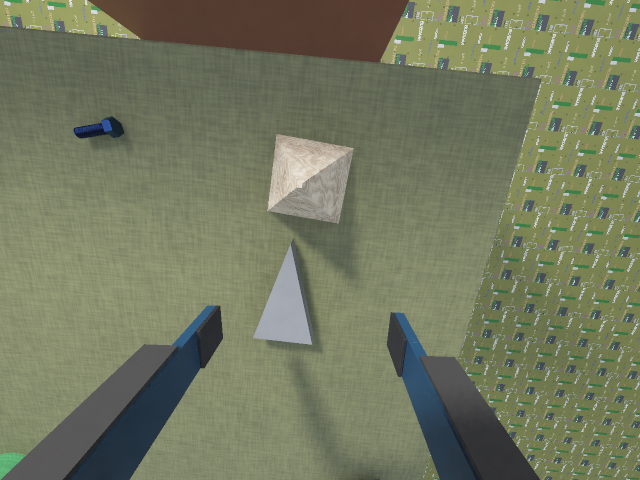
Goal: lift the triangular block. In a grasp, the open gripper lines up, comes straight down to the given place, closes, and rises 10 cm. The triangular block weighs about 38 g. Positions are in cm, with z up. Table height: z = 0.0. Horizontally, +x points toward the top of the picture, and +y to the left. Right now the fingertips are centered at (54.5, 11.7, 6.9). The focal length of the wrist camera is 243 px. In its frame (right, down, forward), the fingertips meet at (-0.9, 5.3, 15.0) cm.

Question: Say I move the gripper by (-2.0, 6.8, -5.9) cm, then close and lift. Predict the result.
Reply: A finger hits the triangular block on the way in.

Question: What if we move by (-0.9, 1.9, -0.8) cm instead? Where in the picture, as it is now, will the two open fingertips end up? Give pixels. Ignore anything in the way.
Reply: (199, 326) and (354, 332)

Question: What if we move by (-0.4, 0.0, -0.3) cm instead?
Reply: (224, 324) and (386, 331)

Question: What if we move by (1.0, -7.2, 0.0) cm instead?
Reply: (338, 309) and (510, 316)

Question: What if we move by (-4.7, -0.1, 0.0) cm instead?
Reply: (231, 383) and (384, 389)
